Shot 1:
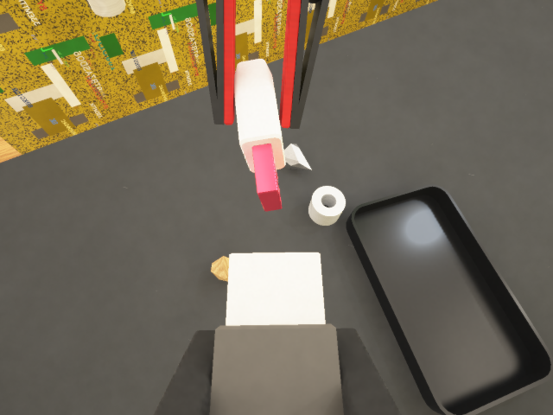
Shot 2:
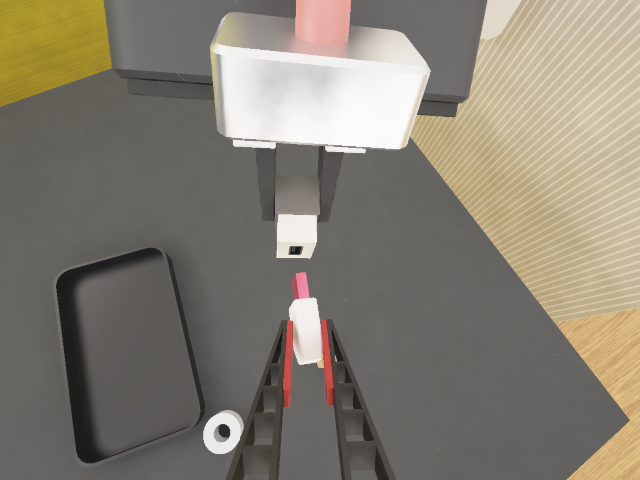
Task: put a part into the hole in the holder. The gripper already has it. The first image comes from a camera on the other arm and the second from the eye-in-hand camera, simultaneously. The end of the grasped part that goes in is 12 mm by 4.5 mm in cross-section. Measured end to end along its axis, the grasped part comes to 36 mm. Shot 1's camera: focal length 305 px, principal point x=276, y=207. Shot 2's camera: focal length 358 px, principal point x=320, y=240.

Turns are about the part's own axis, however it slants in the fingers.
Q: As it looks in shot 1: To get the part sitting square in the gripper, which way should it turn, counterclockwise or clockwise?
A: clockwise
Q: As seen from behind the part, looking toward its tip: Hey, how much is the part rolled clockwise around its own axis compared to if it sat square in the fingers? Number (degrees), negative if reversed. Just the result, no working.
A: 11
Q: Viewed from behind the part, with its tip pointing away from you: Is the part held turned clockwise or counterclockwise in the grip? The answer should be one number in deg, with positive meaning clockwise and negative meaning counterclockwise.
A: 11
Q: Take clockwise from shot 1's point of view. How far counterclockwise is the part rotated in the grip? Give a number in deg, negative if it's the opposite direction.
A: 11
